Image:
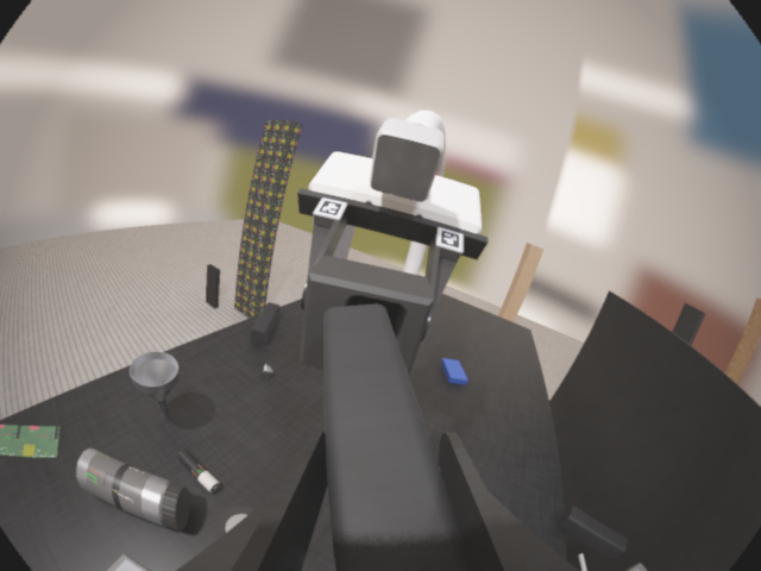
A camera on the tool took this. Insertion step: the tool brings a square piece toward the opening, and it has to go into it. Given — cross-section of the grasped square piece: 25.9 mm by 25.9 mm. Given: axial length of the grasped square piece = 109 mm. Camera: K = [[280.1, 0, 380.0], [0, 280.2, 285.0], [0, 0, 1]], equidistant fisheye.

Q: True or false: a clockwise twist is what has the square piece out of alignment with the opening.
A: False

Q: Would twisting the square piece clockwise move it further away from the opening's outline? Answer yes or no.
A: No

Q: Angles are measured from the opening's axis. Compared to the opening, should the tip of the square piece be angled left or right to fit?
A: Right.

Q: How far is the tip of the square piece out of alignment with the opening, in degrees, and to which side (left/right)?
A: 13 degrees, left

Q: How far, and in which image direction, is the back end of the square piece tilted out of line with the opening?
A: 13° to the right

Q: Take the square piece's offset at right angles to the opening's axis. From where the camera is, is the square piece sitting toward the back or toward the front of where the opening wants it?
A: front

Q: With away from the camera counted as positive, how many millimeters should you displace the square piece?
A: 1.2 mm

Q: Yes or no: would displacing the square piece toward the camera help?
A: No

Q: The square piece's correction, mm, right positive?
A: 6.6 mm

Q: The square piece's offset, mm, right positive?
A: -6.6 mm

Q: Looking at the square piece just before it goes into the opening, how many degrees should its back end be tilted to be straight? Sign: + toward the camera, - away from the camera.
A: +5°

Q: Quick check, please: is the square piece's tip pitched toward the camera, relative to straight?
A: Yes

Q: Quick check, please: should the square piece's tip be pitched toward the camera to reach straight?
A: No
